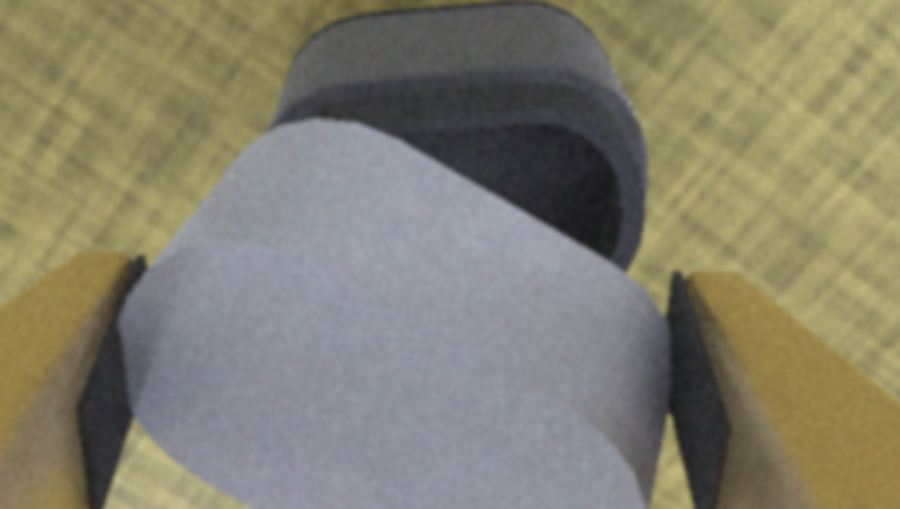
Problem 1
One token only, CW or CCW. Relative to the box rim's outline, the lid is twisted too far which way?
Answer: CW

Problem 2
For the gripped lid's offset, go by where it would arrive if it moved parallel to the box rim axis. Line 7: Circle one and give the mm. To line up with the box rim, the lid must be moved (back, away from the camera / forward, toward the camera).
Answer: Back, away from the camera, 3.5 mm

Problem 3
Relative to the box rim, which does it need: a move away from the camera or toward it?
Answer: away

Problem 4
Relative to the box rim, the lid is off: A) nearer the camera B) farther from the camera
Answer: A

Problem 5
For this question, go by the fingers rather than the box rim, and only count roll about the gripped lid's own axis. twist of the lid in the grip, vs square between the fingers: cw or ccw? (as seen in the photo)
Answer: cw

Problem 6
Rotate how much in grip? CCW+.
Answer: +24°

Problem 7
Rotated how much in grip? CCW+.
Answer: -24°

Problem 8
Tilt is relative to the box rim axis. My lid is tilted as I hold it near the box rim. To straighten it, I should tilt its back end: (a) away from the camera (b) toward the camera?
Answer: b

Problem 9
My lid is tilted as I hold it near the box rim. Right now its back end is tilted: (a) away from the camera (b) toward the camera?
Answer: a

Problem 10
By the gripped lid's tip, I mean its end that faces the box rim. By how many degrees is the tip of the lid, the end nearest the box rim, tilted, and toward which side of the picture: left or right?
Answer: 16° to the right

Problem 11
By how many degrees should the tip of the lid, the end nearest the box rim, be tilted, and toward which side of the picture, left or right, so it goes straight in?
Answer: 16° to the left

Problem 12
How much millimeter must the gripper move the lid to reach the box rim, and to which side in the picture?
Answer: 2.1 mm to the right
